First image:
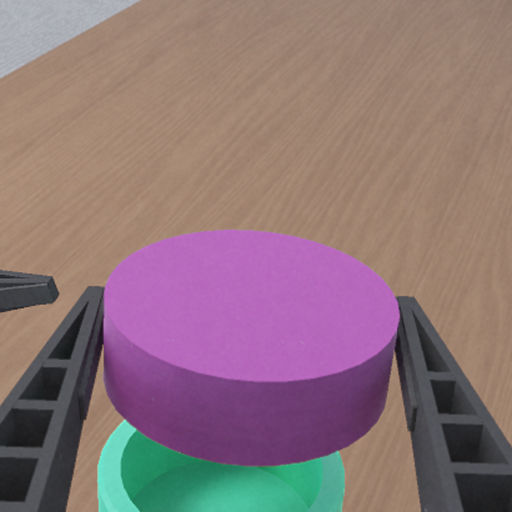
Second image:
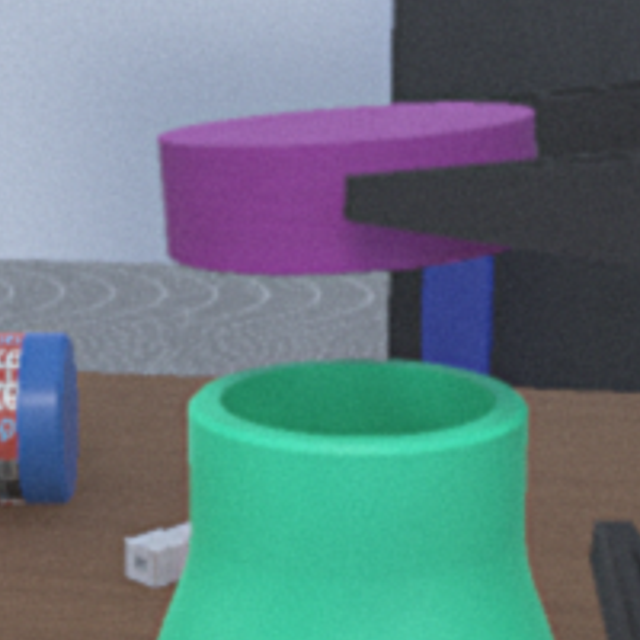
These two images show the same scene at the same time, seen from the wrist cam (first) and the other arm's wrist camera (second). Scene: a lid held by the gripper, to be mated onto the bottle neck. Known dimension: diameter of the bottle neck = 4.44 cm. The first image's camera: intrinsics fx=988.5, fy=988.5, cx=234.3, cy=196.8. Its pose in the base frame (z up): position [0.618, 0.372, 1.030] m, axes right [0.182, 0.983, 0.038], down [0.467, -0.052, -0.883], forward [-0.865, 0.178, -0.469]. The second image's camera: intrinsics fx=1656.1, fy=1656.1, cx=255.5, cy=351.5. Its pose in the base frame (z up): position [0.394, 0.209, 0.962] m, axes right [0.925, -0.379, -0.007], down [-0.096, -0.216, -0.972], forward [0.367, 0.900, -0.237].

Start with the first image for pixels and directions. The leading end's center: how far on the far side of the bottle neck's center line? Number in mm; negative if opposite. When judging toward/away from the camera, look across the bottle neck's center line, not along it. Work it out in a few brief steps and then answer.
The first image: leading end at (245, 374), bottle neck at (221, 463)
The second image: leading end at (351, 241), bottle neck at (357, 397)
Let g be the gap along the axis, d the offset away from the first image's camera, and s the offset to the right in the first image
s ≈ 3.4 mm
In the first image it looks 14.9 mm out along the axis: 0.73 g + 0.68 d - 0.01 s = 14.9
In the second image it looks -1.0 mm across the axis (right is positive): -0.97 d - 0.23 s = -1.0
Solving: g = 20.2 mm, d = 0.2 mm
Final answer: 0.2

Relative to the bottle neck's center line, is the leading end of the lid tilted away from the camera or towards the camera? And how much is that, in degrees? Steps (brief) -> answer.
If it were straight, the lid would be seen about 52° from end-on
It's seen about 56° from end-on
Its back end leans 56 - 52 = 4° away from the camera, so its leading end points towards the camera
Final answer: 4 degrees towards

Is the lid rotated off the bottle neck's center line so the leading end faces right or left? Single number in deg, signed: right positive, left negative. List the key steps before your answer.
Leading end at (245, 374)
10 mm back along its center line: (249, 323)
If it were straight, that would be at (248, 325)
The difference has a component of 1.5 px right
At about 6.03 px/mm, that's 1.5 / 6.03 = 0.2 mm
Its back end leans asin(0.2 / 10) = 1° that way, so its leading end points left
Final answer: -1

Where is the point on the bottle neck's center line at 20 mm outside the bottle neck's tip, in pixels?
(225, 375)

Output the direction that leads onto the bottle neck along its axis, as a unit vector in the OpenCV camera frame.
[-0.04, 0.88, 0.47]

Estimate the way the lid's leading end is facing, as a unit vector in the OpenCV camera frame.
[-0.06, 0.91, 0.41]

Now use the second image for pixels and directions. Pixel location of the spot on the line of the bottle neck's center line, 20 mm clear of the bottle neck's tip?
(358, 247)

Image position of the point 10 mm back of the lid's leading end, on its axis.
(346, 164)

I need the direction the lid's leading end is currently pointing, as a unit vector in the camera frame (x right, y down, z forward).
[0.07, 0.97, 0.22]

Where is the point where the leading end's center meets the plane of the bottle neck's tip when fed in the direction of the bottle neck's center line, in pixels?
(350, 391)

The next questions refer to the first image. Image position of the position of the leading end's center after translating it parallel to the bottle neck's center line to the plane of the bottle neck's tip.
(240, 464)

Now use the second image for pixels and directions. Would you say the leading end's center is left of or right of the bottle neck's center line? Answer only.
left

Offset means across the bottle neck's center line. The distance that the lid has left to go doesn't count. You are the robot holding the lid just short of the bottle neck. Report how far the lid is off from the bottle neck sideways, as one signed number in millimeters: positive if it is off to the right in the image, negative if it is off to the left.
-1.0 mm

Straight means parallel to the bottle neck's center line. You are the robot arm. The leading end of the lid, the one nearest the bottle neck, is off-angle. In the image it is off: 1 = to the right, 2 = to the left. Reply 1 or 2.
1
